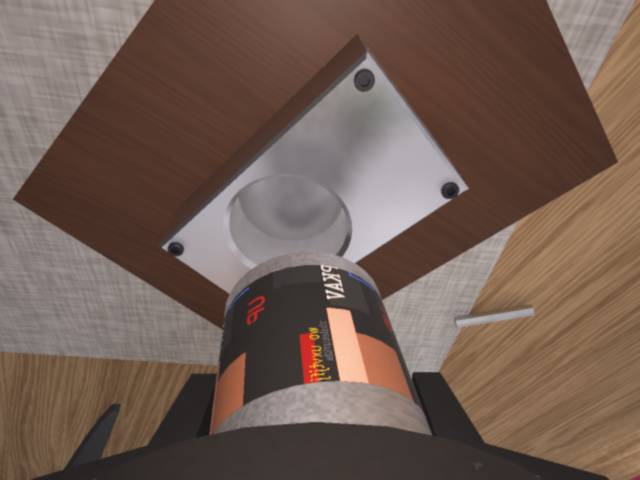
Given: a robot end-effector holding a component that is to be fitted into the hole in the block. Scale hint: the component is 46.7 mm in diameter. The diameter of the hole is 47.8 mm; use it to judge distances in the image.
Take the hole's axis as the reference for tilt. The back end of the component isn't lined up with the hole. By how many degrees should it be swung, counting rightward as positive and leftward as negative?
-6°

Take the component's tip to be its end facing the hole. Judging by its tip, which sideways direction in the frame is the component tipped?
Left

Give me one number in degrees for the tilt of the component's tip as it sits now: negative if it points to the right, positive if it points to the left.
+6°

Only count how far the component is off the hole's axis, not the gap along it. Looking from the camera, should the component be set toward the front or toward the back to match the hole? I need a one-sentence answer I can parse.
It should be set toward the back.

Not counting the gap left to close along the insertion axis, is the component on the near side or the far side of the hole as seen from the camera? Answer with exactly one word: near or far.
near

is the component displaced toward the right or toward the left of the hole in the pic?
toward the right

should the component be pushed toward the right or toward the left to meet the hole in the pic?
toward the left

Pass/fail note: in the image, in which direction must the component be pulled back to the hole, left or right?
Left

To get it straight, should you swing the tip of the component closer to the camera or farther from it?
closer

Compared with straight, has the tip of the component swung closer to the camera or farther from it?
farther

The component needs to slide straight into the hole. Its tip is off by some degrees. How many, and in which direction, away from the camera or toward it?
4 degrees, away from the camera.
